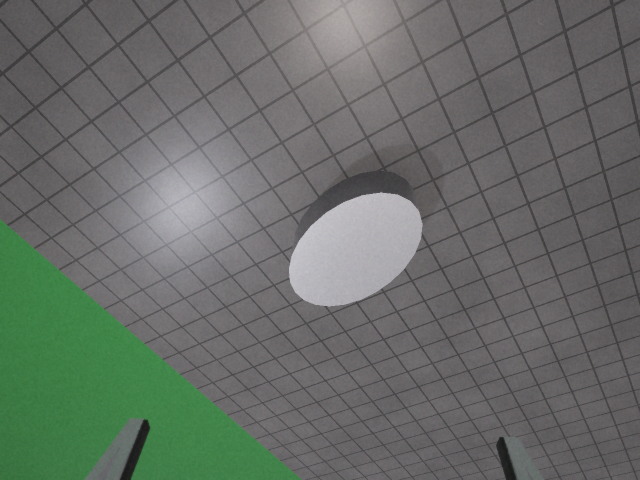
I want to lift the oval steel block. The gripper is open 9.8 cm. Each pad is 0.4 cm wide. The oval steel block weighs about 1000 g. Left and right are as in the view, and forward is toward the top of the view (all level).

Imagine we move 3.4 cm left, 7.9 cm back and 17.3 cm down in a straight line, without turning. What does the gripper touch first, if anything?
The oval steel block
